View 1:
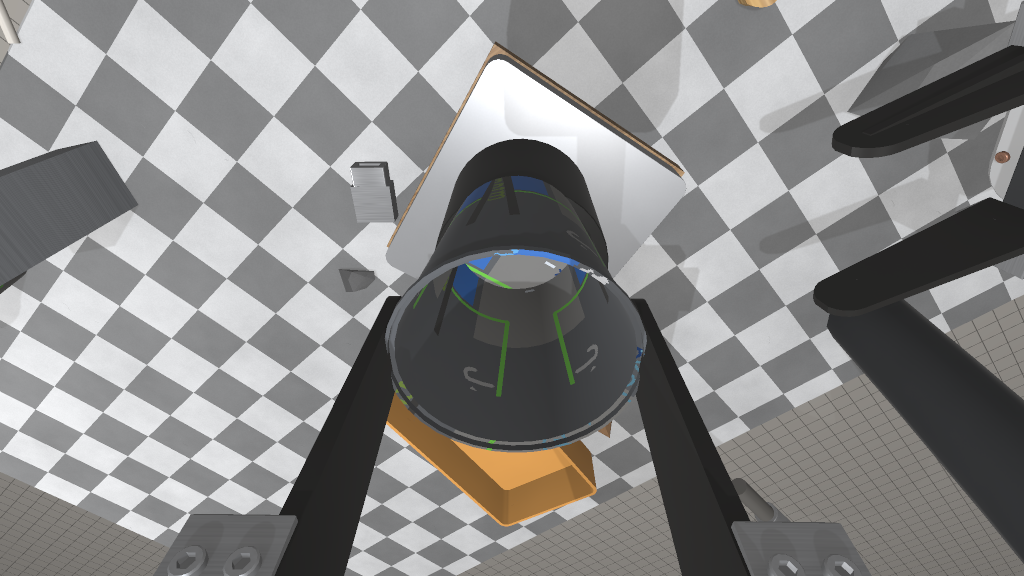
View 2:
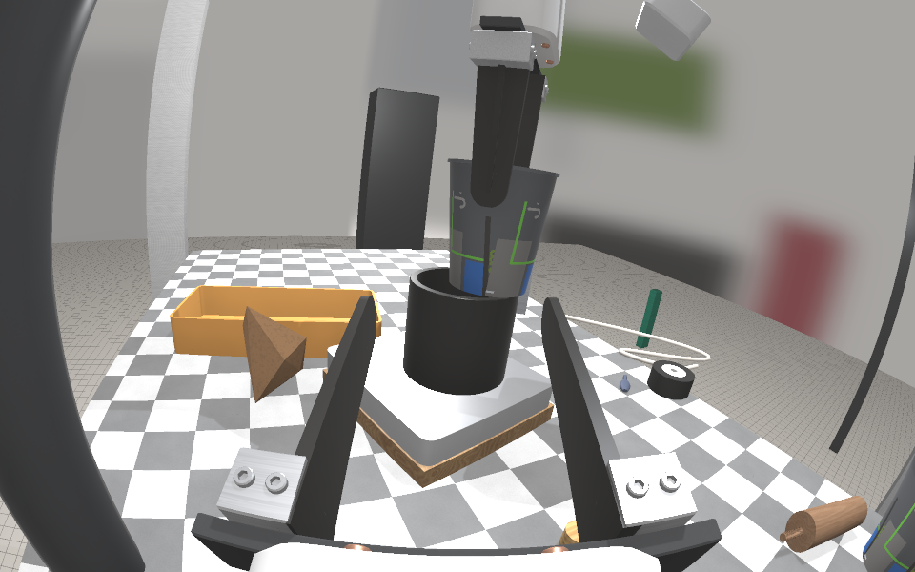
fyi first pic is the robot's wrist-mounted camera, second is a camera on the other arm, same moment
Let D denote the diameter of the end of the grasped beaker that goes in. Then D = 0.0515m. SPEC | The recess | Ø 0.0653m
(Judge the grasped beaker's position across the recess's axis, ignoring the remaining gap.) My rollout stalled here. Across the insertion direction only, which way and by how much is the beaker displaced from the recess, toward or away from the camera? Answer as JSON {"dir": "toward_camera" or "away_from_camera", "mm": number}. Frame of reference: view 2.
{"dir": "toward_camera", "mm": 1.2}

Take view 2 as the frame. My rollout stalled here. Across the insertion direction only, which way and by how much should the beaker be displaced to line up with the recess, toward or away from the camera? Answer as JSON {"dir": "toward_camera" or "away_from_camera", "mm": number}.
{"dir": "away_from_camera", "mm": 1.2}

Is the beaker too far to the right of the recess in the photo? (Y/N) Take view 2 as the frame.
Y

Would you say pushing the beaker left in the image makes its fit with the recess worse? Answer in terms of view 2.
No

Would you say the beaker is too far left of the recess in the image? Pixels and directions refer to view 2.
No
